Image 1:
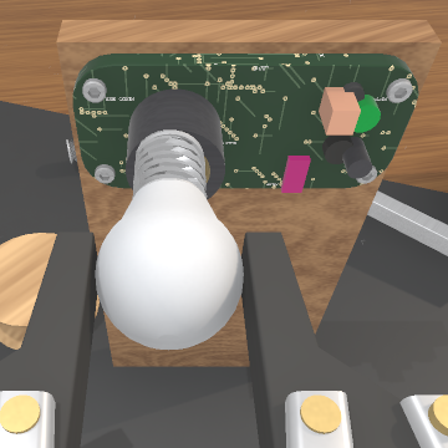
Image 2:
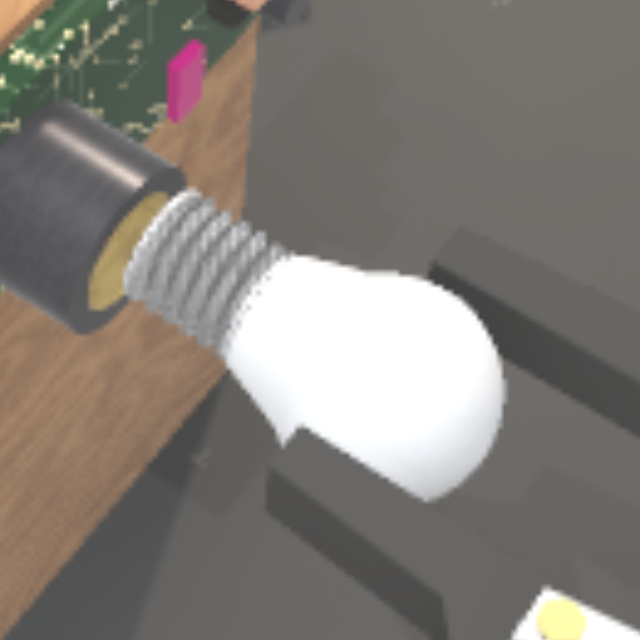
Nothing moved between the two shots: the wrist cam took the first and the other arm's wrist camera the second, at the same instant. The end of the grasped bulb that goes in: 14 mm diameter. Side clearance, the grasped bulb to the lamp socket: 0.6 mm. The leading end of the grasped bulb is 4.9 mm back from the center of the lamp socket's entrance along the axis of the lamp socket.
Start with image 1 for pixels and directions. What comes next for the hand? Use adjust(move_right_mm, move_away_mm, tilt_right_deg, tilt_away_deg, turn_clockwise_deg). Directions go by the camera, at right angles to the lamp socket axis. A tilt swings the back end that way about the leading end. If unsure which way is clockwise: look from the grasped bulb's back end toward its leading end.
adjust(1.1, 8.1, 0, -3, 0)
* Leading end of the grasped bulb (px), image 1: (169, 156)
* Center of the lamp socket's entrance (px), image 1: (175, 172)
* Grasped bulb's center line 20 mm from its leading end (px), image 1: (169, 232)
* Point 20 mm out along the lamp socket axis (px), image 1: (176, 240)
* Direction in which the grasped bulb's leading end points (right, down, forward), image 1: [0.01, -0.83, 0.56]
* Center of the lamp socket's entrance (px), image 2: (128, 251)
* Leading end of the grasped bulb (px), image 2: (158, 240)
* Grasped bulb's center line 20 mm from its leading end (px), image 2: (311, 342)
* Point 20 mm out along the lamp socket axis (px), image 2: (277, 344)
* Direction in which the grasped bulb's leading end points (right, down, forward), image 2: [-0.81, -0.53, 0.24]
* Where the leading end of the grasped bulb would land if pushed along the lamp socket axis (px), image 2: (122, 218)
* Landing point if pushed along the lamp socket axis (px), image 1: (169, 141)
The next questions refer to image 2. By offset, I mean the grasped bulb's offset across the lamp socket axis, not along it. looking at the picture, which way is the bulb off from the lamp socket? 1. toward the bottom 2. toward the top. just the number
2
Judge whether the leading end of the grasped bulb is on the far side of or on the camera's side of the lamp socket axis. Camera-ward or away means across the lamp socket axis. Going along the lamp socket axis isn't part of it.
Camera's side
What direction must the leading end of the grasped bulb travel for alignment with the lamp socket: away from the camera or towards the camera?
Away
